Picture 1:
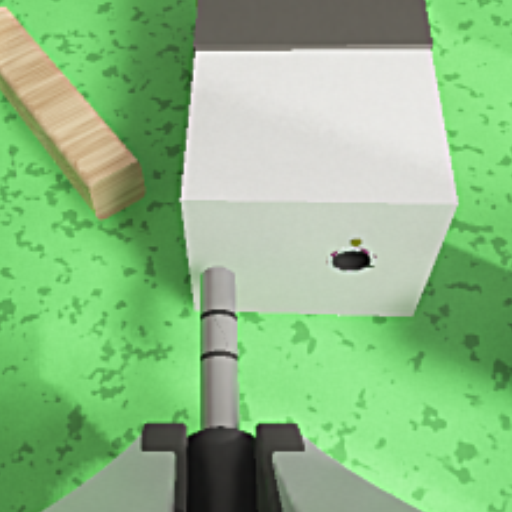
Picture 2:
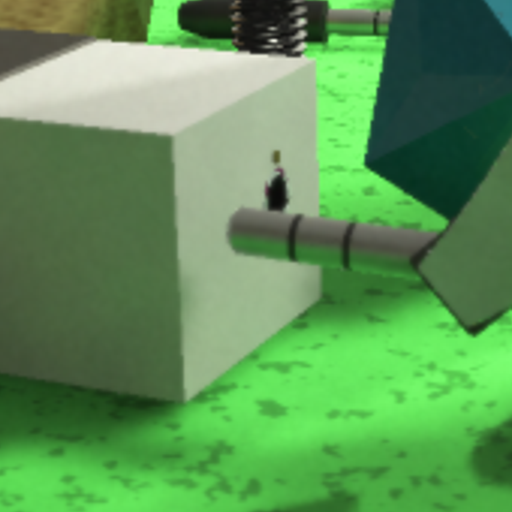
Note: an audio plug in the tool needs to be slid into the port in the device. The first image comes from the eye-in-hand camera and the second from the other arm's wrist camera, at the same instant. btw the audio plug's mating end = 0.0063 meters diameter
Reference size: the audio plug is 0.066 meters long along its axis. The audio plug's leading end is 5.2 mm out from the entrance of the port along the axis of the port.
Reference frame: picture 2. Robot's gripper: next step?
Tilt the audio plug's back end 4 degrees towards the camera, pivoting on its tip. Shift the audio plug 4.9 mm up in the image and 23.9 mm away from the camera. Then push it straight in.
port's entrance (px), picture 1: (351, 261)
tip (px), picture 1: (217, 272)
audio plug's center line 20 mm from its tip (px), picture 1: (219, 378)
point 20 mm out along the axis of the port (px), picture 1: (357, 361)
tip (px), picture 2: (233, 229)
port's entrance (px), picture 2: (276, 199)
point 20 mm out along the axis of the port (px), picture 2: (404, 213)
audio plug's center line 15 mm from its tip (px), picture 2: (339, 244)
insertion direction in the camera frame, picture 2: [-0.91, -0.13, 0.39]
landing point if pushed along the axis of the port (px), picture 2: (198, 225)
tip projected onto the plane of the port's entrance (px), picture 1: (218, 248)
